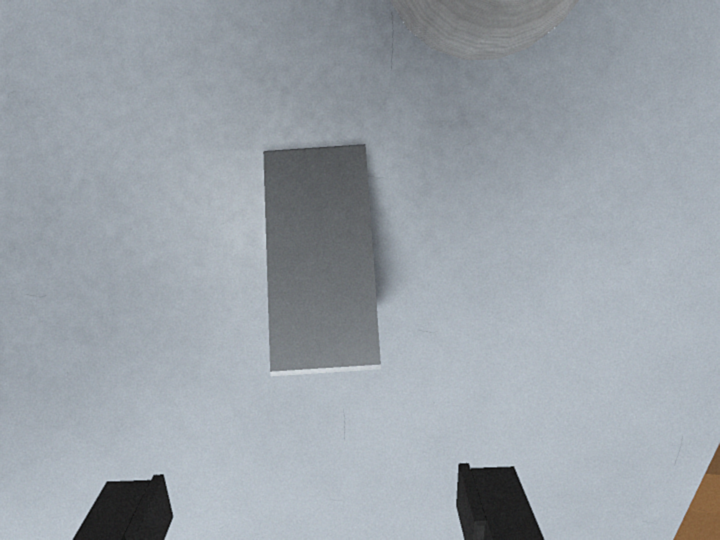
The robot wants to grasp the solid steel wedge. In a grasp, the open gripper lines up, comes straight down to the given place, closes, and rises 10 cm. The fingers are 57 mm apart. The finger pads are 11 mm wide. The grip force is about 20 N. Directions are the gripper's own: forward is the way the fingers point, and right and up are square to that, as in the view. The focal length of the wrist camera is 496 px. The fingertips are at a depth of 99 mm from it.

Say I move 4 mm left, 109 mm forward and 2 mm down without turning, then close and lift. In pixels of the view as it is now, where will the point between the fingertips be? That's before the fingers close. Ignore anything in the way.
(321, 282)

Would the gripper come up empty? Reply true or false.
false
